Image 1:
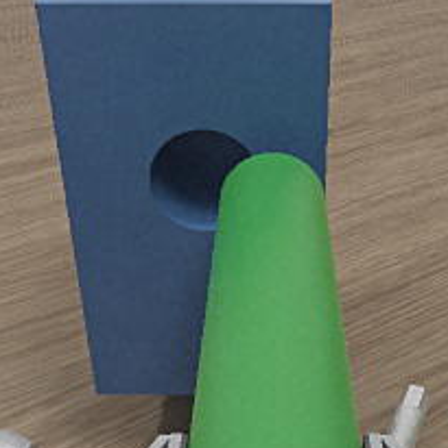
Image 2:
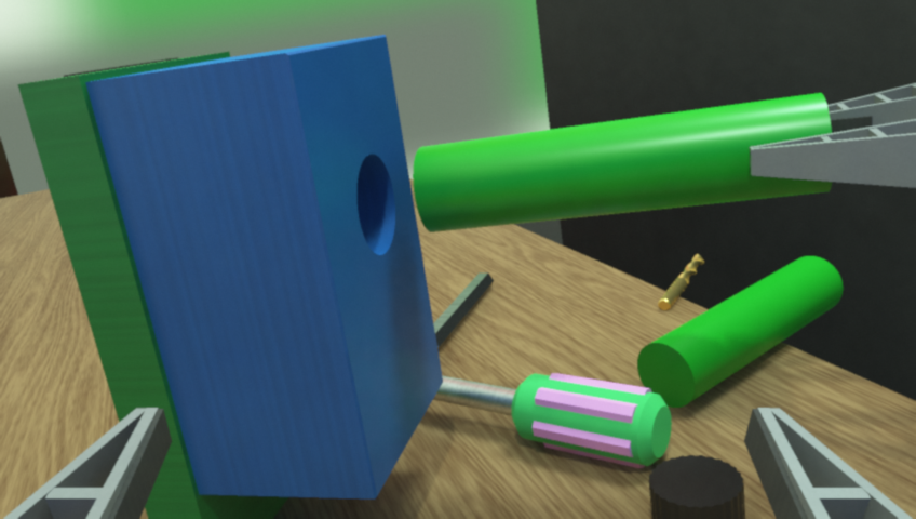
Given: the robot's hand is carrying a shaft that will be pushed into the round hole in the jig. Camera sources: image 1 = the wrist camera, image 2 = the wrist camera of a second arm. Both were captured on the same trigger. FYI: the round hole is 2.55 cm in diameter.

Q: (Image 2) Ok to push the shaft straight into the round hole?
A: No. Shift the shaft 2.7 mm toward the bottom of the picture and 15.2 mm nearer to the camera. Then push it straight in.

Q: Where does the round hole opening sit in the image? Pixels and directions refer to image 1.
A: [204, 182]

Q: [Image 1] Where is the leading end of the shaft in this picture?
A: [272, 201]

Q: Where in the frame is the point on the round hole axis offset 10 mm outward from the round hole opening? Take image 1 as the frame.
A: [201, 201]

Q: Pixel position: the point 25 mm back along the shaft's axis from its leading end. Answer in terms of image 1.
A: [273, 256]

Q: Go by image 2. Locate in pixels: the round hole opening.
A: [377, 204]

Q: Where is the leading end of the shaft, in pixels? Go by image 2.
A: [427, 189]

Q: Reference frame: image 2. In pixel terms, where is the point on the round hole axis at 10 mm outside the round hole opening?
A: [414, 201]

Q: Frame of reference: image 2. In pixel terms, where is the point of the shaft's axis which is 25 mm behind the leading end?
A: [519, 179]

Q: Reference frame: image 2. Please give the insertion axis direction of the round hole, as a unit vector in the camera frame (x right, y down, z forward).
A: [-0.96, 0.06, 0.28]

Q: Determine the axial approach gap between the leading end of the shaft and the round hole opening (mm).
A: 8.7 mm

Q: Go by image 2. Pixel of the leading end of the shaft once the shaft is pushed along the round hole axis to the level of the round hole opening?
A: [397, 192]

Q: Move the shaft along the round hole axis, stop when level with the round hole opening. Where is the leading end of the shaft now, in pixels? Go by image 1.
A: [272, 185]

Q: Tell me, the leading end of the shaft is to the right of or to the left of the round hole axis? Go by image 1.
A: Right

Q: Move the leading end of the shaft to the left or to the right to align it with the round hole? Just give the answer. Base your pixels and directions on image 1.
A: Left
